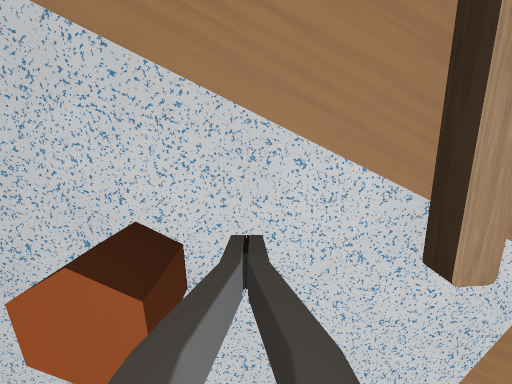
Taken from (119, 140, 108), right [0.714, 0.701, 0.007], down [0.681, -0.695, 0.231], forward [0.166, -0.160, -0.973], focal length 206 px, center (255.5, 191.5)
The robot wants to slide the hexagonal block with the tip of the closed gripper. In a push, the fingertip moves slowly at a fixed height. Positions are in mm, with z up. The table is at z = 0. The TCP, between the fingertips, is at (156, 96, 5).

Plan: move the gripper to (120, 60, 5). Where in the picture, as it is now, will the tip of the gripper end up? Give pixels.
(154, 252)

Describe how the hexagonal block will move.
It slides, and turns counterclockwise by about 10° (seen from above).
